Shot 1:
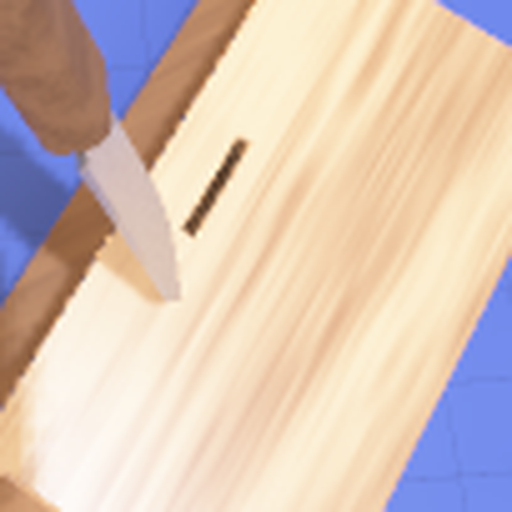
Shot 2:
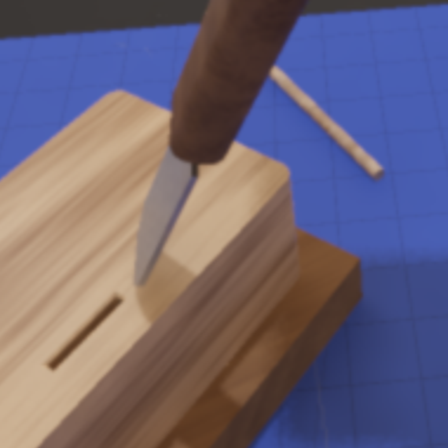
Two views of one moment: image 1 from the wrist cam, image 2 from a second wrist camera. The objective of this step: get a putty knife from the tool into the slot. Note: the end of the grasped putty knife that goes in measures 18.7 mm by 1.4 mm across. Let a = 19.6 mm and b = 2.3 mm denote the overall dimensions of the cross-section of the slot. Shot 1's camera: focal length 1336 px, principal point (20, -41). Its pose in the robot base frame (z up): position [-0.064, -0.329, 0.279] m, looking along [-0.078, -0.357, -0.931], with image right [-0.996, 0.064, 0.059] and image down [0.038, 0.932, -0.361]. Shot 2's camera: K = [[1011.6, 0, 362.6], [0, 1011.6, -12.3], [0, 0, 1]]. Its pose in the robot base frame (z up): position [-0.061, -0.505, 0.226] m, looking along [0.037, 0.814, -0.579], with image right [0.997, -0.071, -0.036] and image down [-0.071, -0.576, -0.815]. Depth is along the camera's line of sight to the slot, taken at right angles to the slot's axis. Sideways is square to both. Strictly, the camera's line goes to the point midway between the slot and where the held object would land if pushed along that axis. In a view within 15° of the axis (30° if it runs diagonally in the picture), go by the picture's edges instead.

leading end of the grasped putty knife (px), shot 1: (175, 266)
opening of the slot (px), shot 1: (217, 185)
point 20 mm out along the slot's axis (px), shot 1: (241, 159)
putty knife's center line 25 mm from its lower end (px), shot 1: (136, 202)
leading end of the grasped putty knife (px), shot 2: (136, 258)
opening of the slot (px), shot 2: (85, 330)
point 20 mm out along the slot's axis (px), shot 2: (65, 266)
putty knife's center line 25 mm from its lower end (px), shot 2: (160, 206)
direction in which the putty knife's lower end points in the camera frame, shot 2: [-0.35, 0.60, 0.72]
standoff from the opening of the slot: 4 mm
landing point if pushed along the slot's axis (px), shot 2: (140, 271)
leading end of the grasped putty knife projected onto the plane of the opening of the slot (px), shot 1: (171, 269)
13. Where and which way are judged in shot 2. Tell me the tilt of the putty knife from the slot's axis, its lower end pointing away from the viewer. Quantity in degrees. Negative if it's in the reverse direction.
22.8
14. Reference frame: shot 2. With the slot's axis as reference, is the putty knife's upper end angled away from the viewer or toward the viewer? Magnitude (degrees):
22.8° toward
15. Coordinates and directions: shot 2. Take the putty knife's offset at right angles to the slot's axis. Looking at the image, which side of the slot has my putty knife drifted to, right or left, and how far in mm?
Right, 14 mm
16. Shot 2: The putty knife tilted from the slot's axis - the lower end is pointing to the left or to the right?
left
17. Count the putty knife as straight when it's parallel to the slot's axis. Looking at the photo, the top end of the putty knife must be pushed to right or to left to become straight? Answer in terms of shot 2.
left
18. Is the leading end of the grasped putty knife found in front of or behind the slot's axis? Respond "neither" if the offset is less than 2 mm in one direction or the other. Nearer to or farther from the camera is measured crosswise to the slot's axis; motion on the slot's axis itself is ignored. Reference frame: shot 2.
behind
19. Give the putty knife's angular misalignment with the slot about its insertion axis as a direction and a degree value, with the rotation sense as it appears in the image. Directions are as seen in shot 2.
anticlockwise 38.9 deg
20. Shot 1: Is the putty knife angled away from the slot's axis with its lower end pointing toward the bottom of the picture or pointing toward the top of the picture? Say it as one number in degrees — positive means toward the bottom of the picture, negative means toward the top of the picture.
14.2
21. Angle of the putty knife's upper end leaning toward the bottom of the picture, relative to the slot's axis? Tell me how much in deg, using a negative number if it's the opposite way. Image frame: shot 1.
-14.2
